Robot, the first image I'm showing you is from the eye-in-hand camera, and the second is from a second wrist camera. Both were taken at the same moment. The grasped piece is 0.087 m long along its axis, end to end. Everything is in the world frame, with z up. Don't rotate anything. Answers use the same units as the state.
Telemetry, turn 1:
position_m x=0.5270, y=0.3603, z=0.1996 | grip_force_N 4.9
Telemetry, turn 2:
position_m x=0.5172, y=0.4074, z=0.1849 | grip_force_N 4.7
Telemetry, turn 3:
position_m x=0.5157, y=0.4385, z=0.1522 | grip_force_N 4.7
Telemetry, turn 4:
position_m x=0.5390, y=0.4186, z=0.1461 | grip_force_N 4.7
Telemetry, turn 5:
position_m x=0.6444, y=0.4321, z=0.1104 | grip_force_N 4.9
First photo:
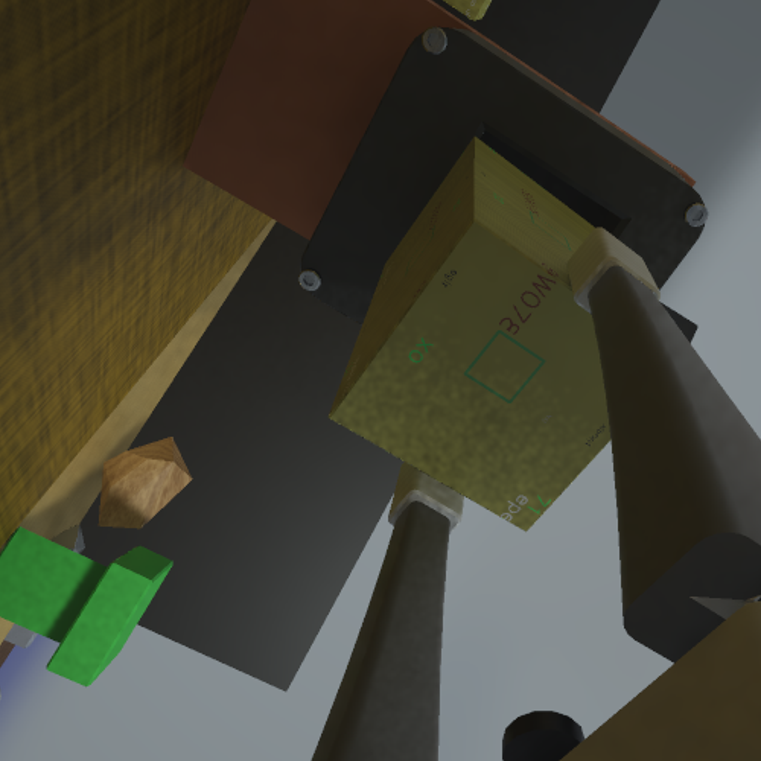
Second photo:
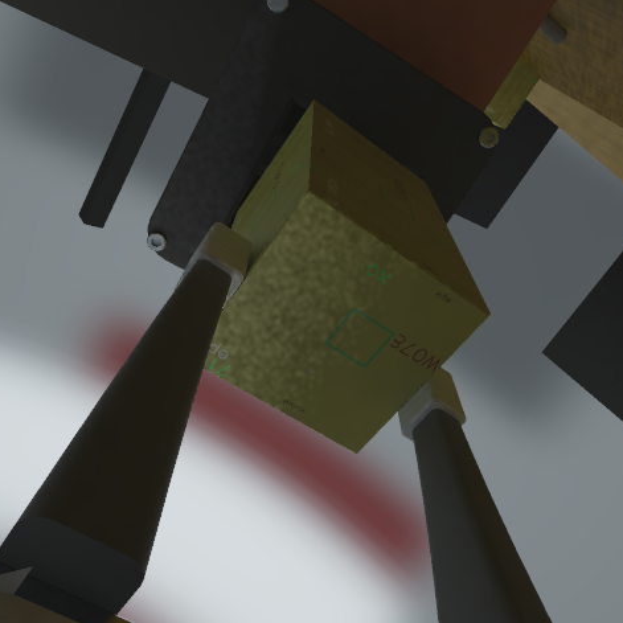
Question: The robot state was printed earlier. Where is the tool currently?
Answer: x=0.6444, y=0.4321, z=0.1104
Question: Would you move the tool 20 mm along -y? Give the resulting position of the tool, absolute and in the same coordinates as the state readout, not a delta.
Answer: x=0.6444, y=0.4121, z=0.1104
